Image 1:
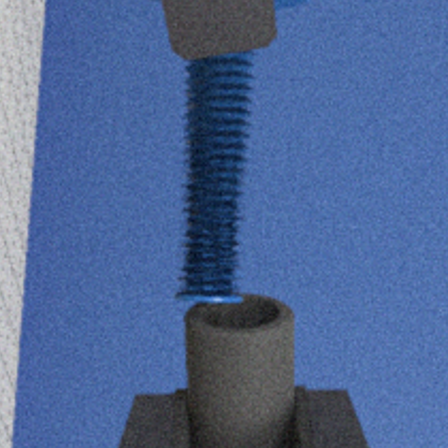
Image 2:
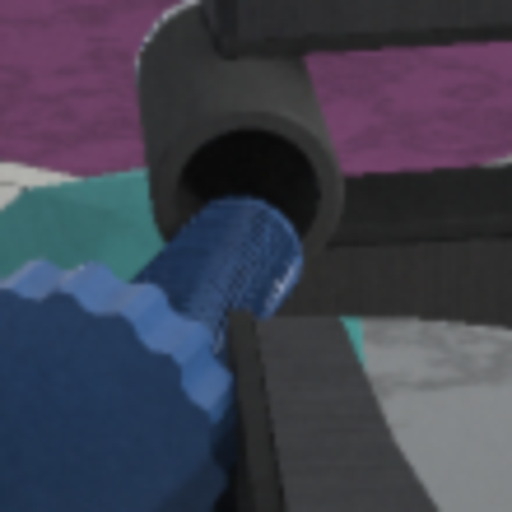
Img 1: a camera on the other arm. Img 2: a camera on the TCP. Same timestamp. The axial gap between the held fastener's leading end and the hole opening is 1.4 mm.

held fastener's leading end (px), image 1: x=208, y=300
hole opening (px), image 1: x=238, y=312
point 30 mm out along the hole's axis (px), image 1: x=232, y=41
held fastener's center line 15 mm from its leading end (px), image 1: x=215, y=165
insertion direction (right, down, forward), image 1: [0.04, 0.91, 0.42]
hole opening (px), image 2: x=247, y=196
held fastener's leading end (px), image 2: x=244, y=254
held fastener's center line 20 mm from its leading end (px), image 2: x=151, y=352
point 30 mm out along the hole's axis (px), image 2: x=290, y=387
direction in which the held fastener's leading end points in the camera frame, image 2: [0.36, -0.27, 0.89]
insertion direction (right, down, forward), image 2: [0.02, -0.35, 0.94]
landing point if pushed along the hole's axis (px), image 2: x=242, y=247
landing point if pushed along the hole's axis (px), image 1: x=208, y=312

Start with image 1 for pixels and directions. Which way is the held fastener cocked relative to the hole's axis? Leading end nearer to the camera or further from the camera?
nearer

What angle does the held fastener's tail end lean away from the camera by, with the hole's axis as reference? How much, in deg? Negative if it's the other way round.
19

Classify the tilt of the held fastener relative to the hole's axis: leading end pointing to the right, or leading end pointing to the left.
left

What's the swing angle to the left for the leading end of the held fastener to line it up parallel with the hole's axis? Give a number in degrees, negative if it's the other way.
-5

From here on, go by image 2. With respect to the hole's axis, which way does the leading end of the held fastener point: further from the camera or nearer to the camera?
further

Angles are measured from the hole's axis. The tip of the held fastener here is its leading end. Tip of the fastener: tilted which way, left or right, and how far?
18° to the right
